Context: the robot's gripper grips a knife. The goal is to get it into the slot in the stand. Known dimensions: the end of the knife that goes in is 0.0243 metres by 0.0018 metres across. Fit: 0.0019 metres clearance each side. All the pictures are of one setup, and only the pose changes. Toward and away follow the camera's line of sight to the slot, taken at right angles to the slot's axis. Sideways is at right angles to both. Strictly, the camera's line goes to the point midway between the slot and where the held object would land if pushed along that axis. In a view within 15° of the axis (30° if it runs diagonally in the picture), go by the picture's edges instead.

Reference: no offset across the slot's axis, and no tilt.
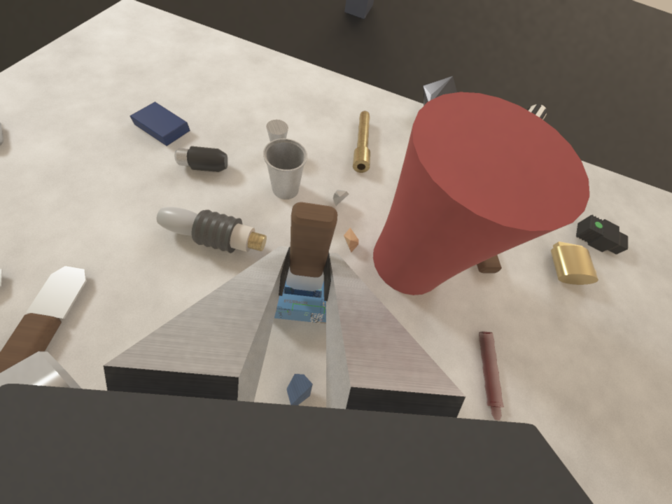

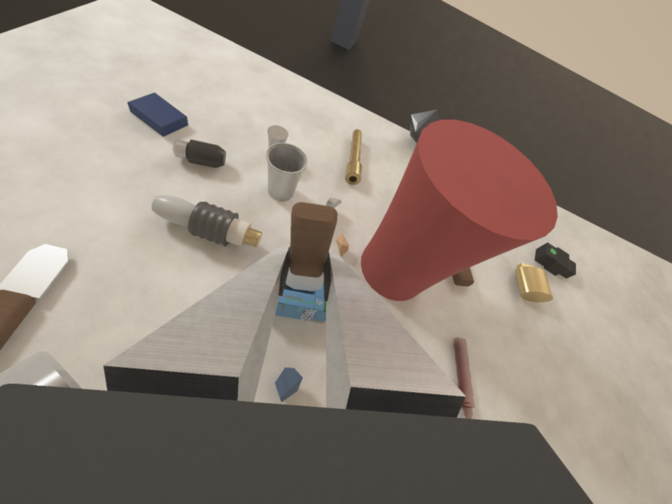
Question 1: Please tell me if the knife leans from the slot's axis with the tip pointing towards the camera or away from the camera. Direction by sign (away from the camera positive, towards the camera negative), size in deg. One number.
6.0

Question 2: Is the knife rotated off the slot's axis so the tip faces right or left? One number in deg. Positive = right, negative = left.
6.4

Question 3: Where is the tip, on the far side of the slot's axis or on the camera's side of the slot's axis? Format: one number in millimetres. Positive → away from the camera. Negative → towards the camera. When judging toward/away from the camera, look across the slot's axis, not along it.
-4

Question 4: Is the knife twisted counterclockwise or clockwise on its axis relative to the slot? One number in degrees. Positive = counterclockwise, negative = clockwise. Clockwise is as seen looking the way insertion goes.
1.3
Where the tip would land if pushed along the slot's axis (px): (300, 295)
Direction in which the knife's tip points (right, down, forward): [-0.15, 0.46, 0.88]

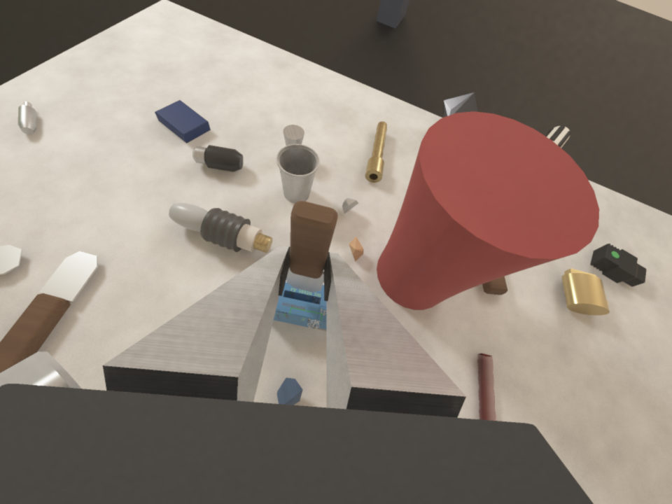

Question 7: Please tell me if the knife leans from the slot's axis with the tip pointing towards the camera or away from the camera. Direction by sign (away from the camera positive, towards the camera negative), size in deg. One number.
0.0

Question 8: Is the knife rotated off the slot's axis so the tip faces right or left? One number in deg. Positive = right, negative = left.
0.0

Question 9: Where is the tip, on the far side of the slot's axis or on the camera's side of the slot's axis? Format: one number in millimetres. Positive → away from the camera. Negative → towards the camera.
3

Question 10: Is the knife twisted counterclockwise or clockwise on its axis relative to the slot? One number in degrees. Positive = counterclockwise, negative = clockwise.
-1.5
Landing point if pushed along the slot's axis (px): (302, 293)
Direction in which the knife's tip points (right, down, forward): [-0.15, 0.46, 0.88]

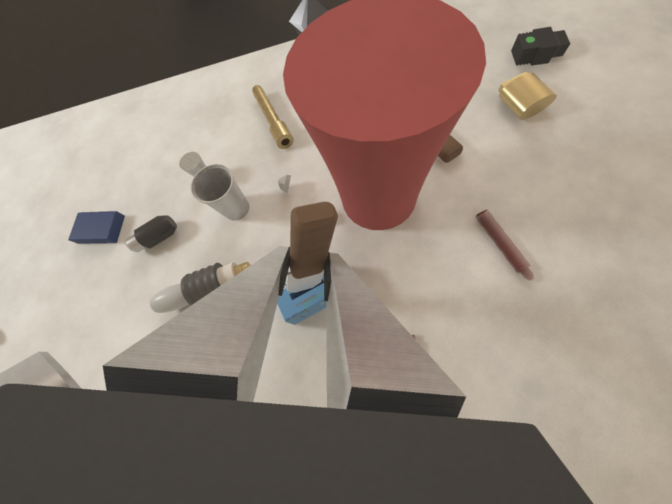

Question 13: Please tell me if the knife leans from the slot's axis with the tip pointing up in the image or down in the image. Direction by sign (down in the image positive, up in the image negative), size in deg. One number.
8.2

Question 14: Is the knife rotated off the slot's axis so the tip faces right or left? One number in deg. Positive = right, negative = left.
-16.3

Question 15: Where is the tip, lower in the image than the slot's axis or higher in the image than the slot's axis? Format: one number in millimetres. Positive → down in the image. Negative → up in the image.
3

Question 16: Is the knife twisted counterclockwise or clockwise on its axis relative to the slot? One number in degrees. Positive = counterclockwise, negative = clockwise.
-7.9
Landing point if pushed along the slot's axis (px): (307, 292)
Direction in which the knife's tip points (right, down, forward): [-0.15, 0.46, 0.88]

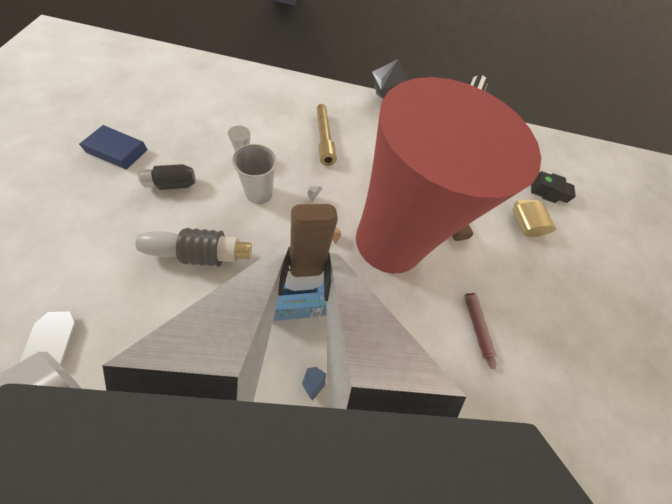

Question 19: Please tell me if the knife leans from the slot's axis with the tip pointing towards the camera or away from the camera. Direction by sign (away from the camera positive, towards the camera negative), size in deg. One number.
0.0

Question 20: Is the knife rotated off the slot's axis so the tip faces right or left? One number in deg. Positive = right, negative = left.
0.0

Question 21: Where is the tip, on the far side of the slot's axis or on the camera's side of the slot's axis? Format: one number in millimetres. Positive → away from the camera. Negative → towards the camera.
-4

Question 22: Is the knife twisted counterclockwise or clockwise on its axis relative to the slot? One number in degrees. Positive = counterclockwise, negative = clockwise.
0.4
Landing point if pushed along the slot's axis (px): (302, 295)
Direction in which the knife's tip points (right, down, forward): [-0.15, 0.46, 0.88]

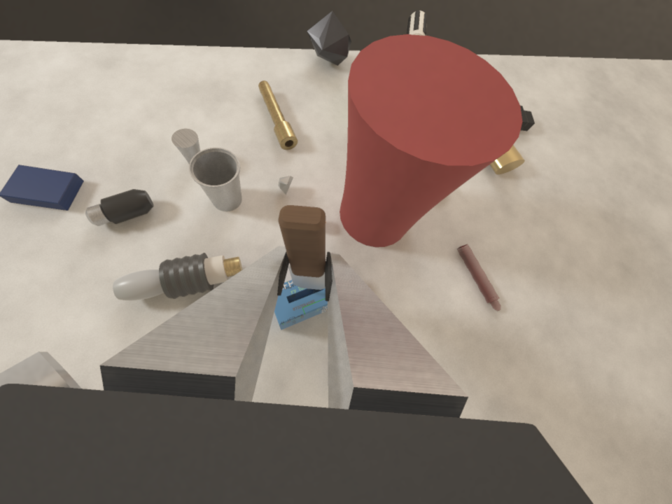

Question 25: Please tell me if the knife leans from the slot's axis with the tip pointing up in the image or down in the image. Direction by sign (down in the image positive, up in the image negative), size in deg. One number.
3.2

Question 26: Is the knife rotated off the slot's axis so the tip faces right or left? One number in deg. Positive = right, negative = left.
5.6

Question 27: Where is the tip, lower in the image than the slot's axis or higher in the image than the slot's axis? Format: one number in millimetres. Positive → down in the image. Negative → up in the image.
-2

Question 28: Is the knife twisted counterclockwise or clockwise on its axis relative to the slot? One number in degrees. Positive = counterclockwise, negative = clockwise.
-28.7
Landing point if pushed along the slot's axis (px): (310, 290)
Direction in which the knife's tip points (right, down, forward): [-0.04, 0.44, 0.90]

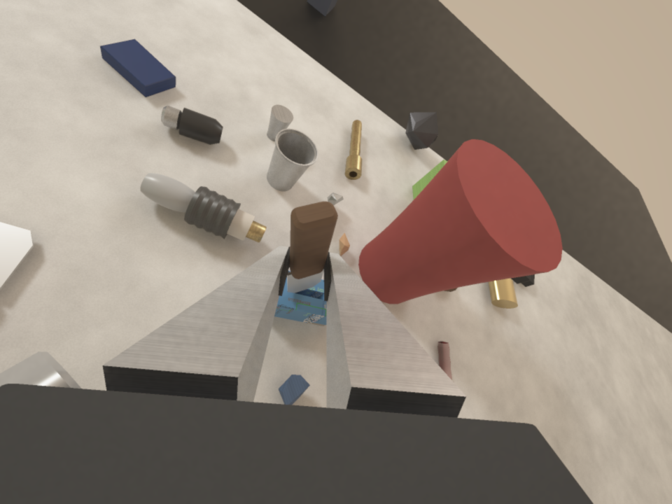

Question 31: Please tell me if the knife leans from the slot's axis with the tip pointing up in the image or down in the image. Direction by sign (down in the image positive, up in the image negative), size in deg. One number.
1.0

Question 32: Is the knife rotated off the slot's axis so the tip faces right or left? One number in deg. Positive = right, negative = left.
19.2

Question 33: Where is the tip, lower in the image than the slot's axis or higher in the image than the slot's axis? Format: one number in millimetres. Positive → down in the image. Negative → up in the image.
-1

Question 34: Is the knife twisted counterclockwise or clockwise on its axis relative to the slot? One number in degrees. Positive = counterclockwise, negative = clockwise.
25.7
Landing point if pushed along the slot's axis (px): (302, 290)
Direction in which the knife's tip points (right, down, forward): [-0.15, 0.46, 0.88]

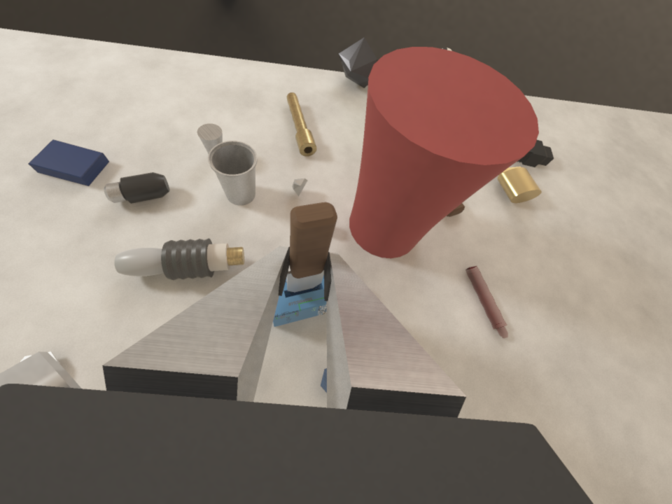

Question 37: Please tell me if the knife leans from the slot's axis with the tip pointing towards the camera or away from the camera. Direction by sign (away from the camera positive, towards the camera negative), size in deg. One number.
0.1

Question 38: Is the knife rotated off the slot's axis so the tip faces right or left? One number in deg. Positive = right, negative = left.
0.2

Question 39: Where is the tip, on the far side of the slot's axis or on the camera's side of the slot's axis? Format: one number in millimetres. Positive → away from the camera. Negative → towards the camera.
0

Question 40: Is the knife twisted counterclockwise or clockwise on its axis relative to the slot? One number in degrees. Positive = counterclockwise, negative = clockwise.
0.0
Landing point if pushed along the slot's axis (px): (303, 289)
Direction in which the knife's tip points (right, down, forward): [-0.14, 0.46, 0.88]
